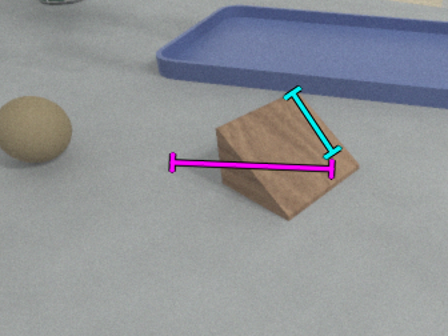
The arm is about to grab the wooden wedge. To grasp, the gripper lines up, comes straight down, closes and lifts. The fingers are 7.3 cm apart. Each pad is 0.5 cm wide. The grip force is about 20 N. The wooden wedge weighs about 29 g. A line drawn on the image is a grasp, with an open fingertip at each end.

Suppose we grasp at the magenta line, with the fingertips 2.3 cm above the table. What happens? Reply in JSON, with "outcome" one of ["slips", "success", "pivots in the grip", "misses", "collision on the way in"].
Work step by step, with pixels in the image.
Open fingertips: (172, 162) and (331, 169)
Way in: clear.
Between the pads: nothing. They close 0.6 cm to the side of it.
Answer: {"outcome": "misses"}
